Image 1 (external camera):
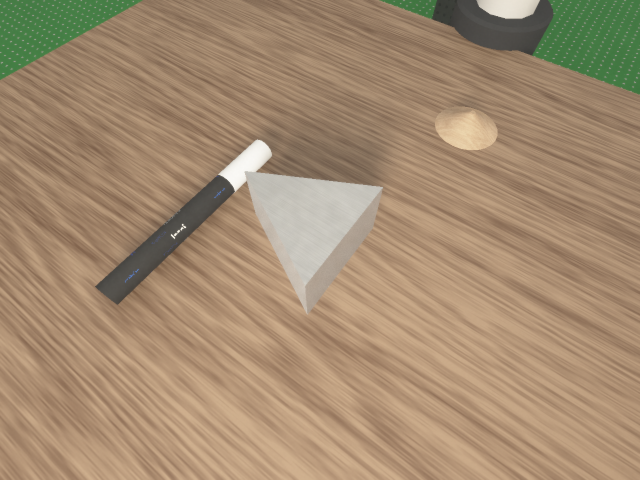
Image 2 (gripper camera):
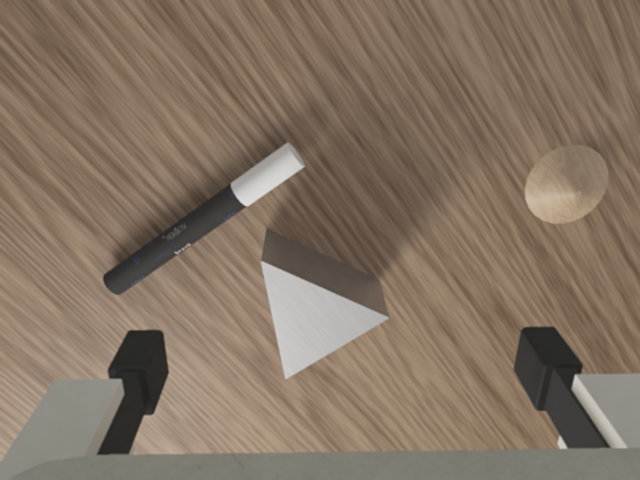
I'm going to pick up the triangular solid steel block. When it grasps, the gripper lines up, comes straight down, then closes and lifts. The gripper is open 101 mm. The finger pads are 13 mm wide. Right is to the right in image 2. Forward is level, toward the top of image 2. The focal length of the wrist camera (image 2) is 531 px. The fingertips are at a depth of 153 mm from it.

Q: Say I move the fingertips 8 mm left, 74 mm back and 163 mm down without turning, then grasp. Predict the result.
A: It's held firmly, and lifts cleanly.

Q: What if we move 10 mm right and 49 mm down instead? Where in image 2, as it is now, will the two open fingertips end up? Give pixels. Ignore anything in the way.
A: [225, 271] and [495, 269]

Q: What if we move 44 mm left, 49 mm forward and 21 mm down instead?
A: [4, 165] and [362, 165]
